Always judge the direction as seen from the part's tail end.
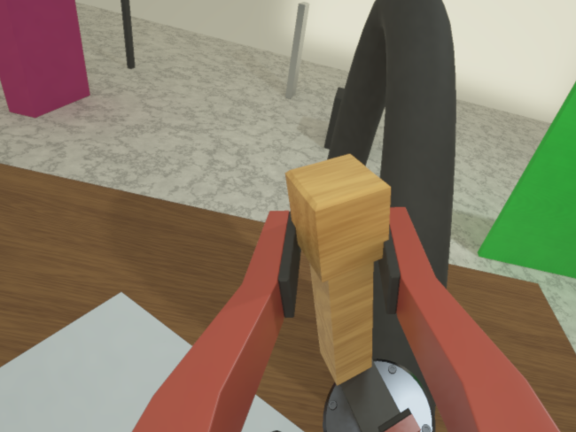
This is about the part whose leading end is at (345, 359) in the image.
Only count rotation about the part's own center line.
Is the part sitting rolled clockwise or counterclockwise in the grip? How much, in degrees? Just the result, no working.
26° counterclockwise
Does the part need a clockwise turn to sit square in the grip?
Yes
